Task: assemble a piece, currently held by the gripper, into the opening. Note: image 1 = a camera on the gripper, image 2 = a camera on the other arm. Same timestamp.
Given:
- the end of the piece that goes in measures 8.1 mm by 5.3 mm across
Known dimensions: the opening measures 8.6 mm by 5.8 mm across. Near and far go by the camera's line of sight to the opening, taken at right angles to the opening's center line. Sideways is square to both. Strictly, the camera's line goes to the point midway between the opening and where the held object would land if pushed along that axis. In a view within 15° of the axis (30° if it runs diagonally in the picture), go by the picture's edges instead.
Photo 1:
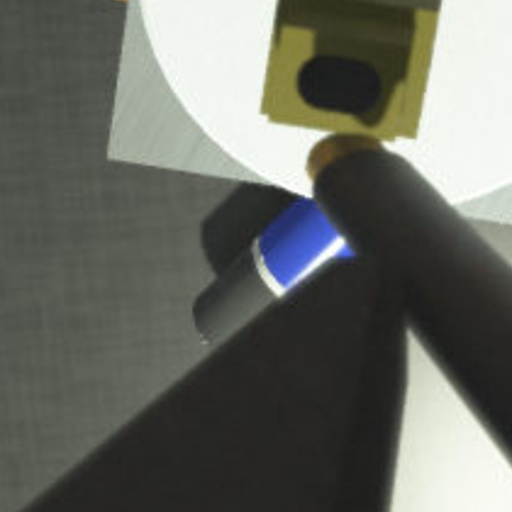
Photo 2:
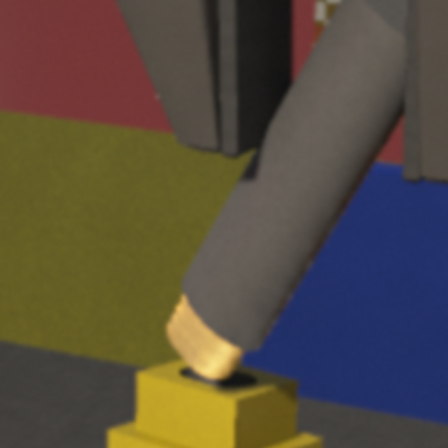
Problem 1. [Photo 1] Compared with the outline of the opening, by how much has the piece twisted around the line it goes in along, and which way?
Clockwise, 5°.

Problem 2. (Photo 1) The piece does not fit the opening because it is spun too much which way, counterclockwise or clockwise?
clockwise

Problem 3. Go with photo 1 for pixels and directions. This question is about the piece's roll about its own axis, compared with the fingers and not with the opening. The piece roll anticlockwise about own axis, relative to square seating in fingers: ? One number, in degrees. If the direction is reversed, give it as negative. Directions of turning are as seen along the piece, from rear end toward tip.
-17

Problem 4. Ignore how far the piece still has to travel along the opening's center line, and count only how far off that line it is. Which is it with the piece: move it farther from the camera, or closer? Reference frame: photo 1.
Move it closer to the camera, 5.0 mm.

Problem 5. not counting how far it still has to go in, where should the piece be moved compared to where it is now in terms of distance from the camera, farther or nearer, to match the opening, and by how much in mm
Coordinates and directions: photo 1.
nearer, 5.0 mm

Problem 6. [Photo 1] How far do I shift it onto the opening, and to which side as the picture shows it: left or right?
3.0 mm to the left

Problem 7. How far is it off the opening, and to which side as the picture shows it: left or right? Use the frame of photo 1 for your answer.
3.0 mm to the right

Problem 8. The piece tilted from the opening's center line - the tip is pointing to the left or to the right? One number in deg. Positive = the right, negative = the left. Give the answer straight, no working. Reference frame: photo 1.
-31
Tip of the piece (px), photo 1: (343, 158)
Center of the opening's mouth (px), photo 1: (339, 84)
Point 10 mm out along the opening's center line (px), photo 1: (321, 124)
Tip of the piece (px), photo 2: (198, 350)
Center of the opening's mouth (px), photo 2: (218, 376)
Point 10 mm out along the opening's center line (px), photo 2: (222, 278)
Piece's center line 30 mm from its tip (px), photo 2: (345, 104)
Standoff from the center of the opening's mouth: 4.1 mm
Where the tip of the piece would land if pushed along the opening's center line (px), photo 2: (197, 391)
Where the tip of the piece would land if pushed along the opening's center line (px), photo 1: (349, 140)
